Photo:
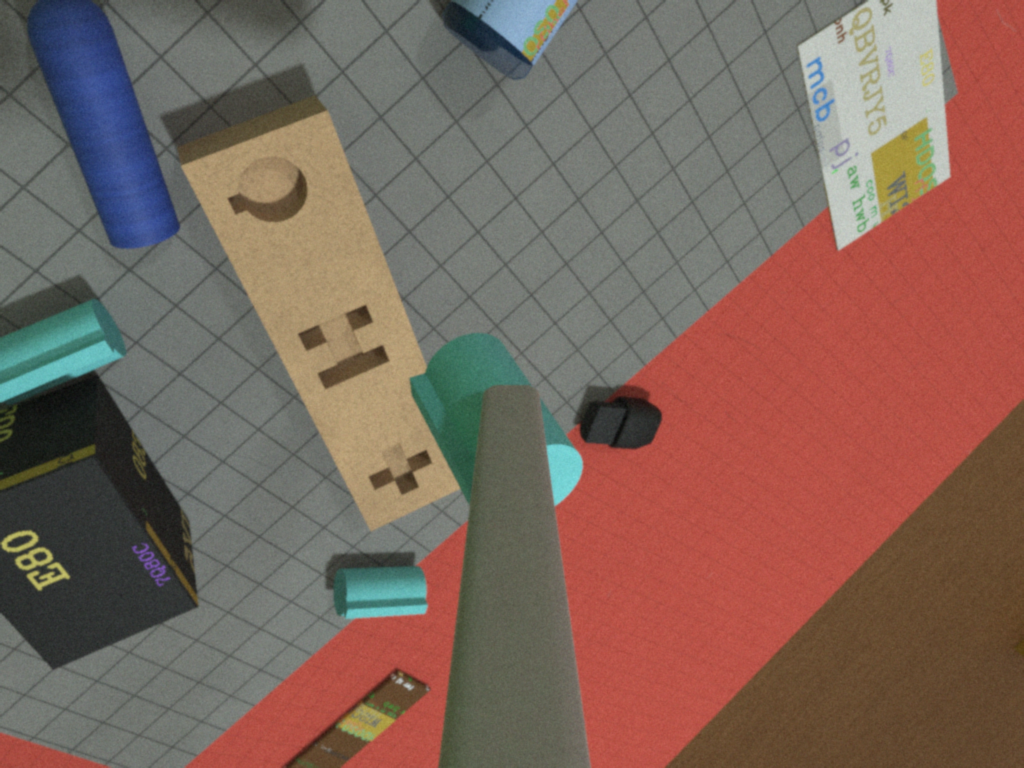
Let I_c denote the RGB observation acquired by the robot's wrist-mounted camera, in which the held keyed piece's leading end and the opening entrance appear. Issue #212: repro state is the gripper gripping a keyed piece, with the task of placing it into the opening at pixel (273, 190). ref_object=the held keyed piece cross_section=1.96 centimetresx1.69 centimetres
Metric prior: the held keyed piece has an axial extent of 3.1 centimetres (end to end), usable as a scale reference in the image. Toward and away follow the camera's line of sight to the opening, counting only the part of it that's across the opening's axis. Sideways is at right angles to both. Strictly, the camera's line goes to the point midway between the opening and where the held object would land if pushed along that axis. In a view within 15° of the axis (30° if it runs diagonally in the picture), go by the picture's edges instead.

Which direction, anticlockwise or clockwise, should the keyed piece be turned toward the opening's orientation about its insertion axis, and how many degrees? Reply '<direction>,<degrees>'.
anticlockwise,11
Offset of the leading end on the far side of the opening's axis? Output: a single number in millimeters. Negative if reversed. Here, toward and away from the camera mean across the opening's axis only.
17.0
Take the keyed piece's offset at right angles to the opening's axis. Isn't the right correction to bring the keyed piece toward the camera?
Yes
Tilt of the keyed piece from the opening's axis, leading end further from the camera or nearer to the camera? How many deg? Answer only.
nearer, 9°
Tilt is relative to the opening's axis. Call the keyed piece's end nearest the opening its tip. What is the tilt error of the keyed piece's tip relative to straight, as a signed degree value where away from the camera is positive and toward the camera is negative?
-9°
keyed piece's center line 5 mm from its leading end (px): (476, 386)
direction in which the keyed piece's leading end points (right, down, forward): [-0.41, -0.62, 0.67]
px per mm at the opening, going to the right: 3.9
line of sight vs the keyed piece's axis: 45°
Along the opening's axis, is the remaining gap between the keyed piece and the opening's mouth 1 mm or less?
no
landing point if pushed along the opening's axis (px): (360, 214)
